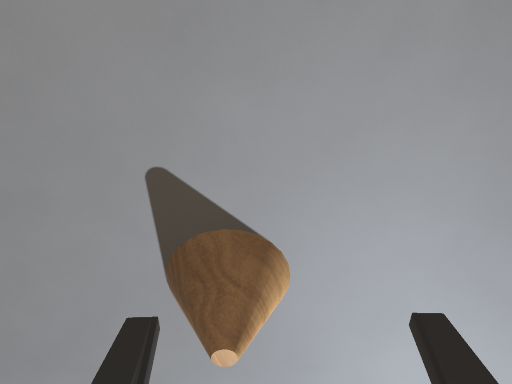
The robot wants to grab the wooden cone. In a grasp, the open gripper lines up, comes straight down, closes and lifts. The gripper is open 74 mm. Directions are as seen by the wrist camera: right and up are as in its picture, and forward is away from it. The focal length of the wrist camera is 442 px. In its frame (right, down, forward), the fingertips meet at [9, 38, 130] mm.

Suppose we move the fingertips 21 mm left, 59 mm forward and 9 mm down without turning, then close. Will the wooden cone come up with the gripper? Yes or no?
No

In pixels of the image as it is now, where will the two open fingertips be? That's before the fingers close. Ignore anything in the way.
[141, 302] and [314, 300]

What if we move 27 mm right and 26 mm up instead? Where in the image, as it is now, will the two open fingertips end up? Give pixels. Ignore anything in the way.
[251, 234] and [501, 231]
